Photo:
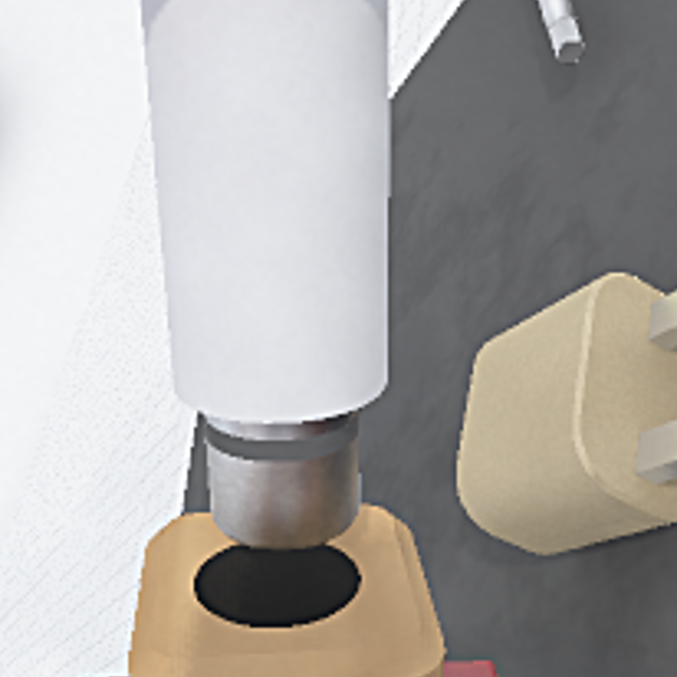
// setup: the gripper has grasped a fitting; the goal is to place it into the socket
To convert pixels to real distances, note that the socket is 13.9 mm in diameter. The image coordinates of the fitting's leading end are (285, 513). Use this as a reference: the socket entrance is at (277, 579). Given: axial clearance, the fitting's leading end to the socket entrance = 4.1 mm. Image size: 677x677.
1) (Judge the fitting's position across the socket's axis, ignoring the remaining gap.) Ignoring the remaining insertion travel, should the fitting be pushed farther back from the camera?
No.

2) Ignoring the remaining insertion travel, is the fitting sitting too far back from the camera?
Yes.

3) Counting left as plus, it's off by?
-0.9 mm

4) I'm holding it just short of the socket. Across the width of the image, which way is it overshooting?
To the right.

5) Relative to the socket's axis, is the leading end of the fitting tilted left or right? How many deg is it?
0.0°

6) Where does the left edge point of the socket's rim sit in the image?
(193, 583)

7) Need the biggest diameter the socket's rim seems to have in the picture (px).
168 px

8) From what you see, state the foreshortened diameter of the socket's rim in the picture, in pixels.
91 px

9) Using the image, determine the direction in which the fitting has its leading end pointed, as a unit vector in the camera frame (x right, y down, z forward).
[0.02, 0.91, 0.42]

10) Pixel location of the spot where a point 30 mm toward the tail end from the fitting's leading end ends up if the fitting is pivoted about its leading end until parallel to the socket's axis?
(271, 147)

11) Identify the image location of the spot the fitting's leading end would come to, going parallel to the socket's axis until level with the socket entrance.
(287, 556)
